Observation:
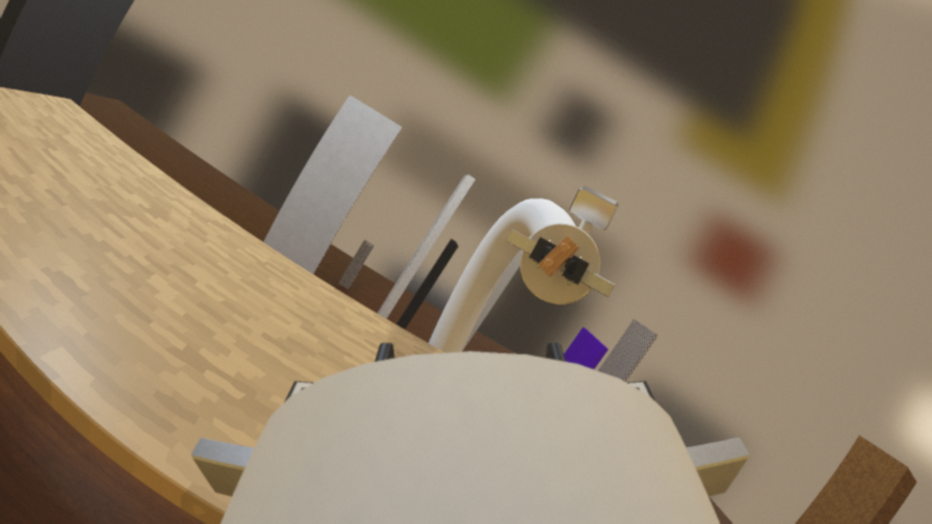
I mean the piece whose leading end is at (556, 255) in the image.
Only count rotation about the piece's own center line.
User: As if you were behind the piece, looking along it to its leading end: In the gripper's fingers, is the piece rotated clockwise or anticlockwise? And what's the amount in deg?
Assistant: 17° anticlockwise
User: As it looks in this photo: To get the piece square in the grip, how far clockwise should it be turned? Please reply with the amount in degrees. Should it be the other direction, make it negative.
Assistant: -17
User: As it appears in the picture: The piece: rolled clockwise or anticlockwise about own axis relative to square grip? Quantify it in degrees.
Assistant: 17° clockwise
